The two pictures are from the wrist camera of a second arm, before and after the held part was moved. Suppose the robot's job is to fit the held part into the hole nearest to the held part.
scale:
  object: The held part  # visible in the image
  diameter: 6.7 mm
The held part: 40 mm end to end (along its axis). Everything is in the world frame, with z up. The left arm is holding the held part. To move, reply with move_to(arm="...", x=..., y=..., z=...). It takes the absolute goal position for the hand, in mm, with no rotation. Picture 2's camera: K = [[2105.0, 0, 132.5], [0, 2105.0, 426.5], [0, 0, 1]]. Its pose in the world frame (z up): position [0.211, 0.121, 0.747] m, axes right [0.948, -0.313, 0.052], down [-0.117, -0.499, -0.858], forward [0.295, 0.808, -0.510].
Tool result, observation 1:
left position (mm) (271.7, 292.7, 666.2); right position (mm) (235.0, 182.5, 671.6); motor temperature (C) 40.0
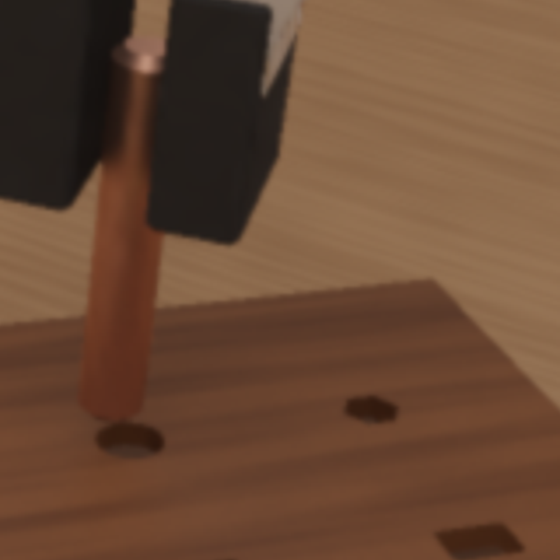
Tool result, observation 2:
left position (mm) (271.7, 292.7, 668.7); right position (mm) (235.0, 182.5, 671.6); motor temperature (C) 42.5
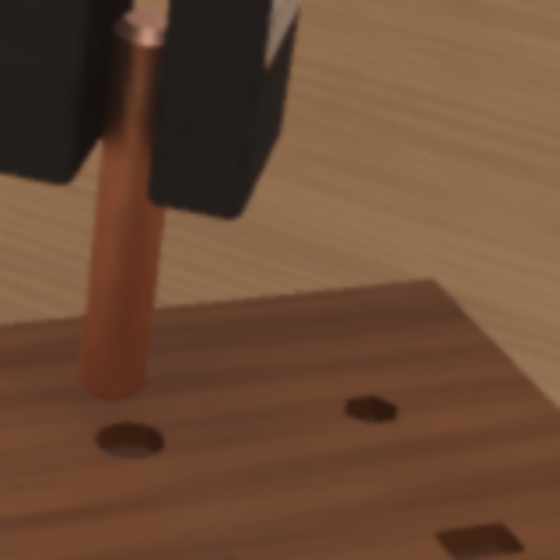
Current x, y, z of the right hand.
(235.0, 182.5, 671.6)
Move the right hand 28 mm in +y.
move_to(arm="right", x=235.0, y=210.5, z=671.6)
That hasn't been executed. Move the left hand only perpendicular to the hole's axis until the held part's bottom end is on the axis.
move_to(arm="left", x=273.6, y=291.3, z=668.7)
